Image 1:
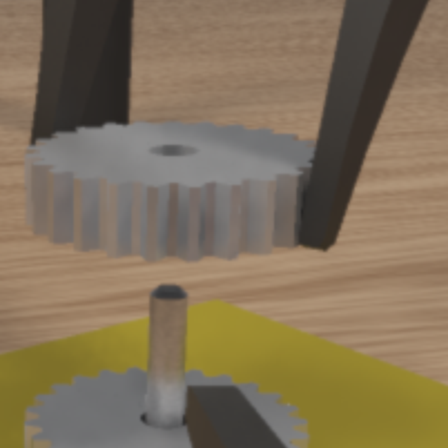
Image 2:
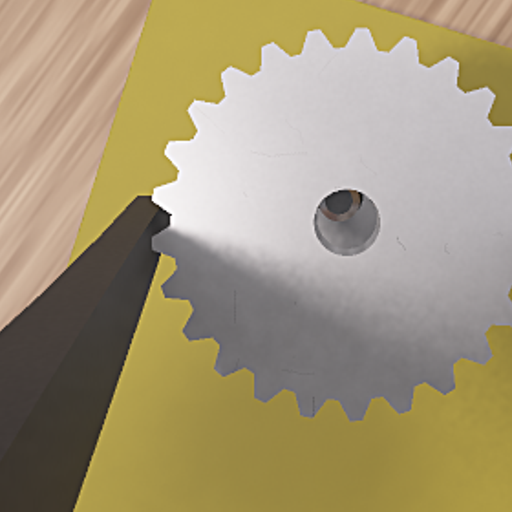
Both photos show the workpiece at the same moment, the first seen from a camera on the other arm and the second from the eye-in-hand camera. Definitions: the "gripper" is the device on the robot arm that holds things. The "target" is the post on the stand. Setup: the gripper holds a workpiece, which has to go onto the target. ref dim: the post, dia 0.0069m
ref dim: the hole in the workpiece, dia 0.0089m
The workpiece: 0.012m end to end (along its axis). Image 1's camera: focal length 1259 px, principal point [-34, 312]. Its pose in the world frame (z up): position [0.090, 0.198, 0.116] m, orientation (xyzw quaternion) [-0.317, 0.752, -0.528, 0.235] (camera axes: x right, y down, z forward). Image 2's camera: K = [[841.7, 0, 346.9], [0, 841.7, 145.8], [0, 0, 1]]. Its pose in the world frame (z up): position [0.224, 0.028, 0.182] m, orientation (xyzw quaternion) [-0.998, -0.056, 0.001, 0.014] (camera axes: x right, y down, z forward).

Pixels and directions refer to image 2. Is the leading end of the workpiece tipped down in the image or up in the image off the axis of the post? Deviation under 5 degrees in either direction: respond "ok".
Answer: ok
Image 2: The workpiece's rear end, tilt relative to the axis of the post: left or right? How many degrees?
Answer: 0 degrees
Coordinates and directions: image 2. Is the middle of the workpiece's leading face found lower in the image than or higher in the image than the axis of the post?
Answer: Lower
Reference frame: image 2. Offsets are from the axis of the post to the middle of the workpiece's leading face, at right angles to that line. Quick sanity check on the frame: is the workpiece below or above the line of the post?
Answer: Below
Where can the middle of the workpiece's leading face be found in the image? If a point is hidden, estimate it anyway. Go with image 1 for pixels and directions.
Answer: [171, 218]
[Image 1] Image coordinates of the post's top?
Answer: [169, 287]
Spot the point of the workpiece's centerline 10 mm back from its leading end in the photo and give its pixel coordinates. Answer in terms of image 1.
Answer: [173, 163]
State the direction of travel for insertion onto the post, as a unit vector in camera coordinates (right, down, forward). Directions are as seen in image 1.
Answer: [0.02, 0.94, 0.33]
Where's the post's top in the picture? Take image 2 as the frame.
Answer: [338, 200]
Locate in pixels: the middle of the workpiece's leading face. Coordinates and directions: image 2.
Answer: [346, 218]
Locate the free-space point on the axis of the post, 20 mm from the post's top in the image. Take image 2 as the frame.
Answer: [337, 205]
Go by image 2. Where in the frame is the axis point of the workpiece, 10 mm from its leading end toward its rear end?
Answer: [347, 221]
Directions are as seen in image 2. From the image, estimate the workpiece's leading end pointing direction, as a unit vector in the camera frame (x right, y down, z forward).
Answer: [0.00, 0.04, 1.00]
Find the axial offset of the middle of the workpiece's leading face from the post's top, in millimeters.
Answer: 12
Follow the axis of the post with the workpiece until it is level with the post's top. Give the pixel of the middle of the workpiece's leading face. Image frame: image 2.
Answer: [347, 214]
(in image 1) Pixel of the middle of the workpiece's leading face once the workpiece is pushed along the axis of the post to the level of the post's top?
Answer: [169, 283]
